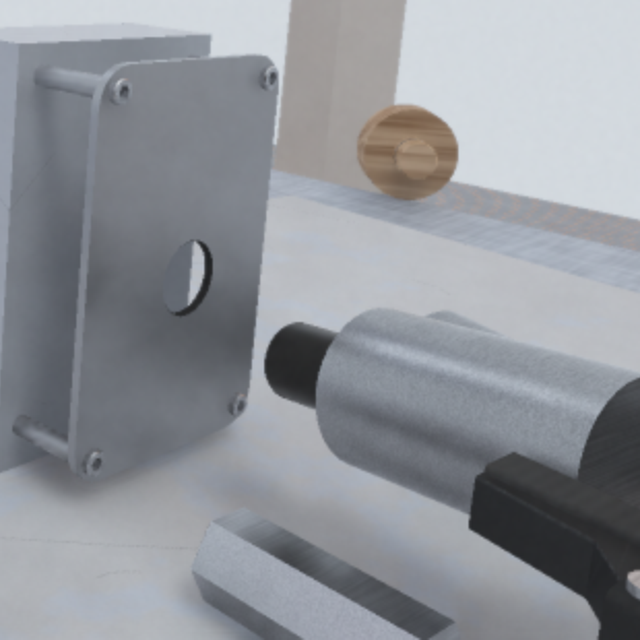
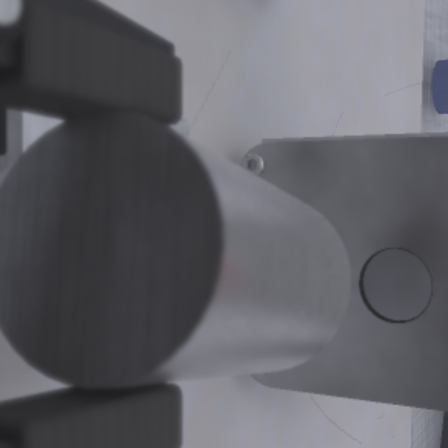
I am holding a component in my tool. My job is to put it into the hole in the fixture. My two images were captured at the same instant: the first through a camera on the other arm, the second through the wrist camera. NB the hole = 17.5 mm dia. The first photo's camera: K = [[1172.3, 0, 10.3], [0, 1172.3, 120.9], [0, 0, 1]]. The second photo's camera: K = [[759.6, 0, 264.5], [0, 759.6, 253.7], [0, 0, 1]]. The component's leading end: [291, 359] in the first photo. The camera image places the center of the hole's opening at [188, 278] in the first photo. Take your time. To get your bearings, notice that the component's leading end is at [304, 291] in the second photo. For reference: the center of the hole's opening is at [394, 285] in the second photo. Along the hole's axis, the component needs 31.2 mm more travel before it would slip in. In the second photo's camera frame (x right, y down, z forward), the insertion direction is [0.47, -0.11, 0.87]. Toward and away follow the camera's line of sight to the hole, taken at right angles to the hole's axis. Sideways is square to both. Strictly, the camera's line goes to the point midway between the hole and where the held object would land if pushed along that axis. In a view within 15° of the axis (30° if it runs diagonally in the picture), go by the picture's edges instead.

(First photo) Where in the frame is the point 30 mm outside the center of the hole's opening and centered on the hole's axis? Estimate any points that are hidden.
[299, 315]
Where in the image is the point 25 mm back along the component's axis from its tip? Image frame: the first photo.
[383, 390]
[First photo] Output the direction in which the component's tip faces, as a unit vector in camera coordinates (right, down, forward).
[-0.50, -0.06, 0.86]
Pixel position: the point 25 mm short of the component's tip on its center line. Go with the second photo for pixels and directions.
[260, 281]
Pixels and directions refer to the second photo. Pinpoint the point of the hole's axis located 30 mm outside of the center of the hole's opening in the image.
[346, 307]
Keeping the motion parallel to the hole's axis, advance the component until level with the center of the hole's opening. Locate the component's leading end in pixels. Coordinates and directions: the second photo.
[359, 271]
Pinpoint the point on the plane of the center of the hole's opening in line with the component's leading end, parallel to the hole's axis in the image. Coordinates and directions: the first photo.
[177, 317]
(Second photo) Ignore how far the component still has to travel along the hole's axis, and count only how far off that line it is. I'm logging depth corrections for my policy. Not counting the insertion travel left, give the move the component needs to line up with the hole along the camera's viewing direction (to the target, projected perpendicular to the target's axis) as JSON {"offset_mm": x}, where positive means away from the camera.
{"offset_mm": -6.9}
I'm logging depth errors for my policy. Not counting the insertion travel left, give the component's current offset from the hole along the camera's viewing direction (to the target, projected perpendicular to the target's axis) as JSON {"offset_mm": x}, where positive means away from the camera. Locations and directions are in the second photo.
{"offset_mm": 6.9}
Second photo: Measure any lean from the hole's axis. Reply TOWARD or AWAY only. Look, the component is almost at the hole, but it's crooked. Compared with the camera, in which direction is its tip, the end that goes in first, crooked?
AWAY
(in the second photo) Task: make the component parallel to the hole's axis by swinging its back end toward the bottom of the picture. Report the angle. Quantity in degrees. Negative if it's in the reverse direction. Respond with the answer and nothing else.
9
